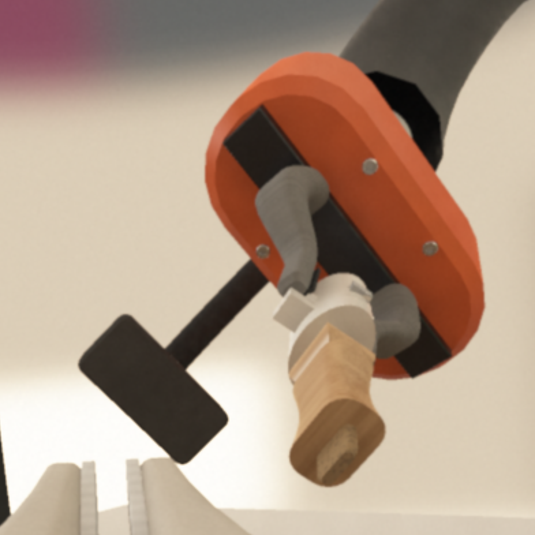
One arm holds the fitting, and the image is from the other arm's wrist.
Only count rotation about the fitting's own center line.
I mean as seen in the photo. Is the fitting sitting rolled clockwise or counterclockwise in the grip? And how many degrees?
Counterclockwise, 16°
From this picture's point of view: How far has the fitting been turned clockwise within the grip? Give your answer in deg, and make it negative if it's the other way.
-16
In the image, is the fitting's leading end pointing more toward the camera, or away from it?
Toward
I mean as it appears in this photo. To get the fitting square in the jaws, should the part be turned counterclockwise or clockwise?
Clockwise
